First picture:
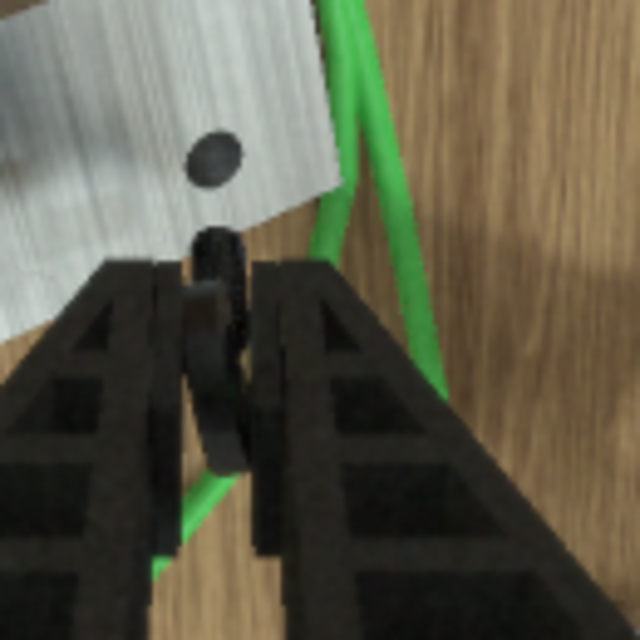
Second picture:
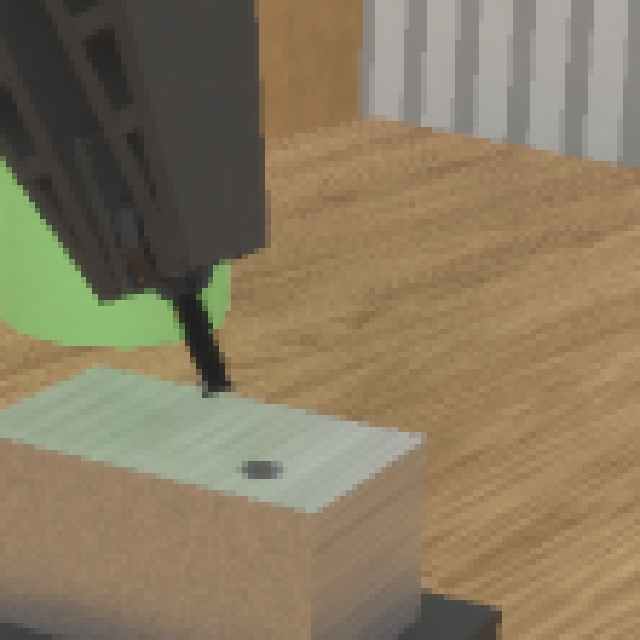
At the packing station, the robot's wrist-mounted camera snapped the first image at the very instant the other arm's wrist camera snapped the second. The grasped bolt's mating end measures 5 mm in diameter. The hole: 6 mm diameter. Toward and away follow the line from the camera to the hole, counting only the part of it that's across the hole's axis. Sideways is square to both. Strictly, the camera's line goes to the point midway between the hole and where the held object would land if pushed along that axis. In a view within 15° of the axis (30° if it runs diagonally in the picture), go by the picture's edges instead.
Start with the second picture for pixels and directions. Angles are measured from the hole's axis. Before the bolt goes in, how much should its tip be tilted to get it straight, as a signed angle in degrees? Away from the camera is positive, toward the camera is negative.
+19.6°
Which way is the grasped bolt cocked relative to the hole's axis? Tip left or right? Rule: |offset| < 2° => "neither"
Right
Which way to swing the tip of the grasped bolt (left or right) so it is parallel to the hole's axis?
Left
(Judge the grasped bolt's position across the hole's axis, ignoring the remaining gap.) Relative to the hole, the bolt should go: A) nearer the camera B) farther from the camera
A
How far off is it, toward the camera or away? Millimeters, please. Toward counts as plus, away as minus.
-0.9 mm
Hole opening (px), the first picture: (214, 160)
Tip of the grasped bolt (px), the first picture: (217, 248)
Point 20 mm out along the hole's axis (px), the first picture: (325, 258)
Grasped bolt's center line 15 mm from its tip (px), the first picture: (217, 342)
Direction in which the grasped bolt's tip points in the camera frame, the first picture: [0.00, -0.48, 0.88]
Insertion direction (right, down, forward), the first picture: [-0.47, -0.42, 0.78]
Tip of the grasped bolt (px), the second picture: (219, 393)
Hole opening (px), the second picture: (262, 469)
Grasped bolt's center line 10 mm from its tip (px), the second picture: (193, 317)
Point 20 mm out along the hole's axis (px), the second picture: (266, 316)
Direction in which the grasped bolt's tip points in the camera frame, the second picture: [0.33, 0.94, -0.05]
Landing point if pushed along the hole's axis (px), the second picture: (217, 466)
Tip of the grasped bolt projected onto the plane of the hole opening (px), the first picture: (168, 201)
